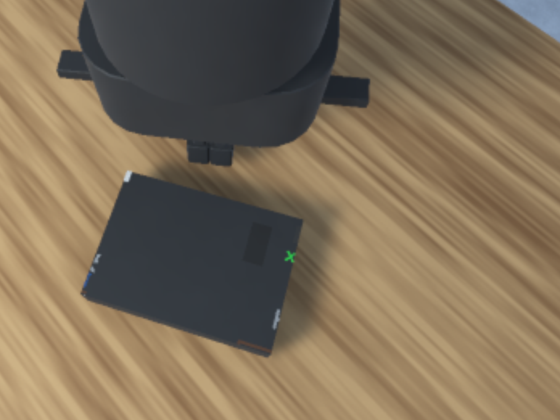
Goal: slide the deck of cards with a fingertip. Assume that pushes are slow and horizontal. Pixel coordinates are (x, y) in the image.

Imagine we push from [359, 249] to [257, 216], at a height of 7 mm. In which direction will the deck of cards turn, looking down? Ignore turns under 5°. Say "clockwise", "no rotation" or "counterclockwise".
counterclockwise
